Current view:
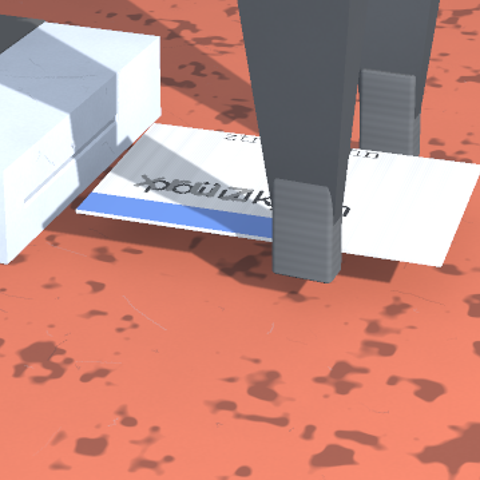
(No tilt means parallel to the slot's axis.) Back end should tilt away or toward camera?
toward
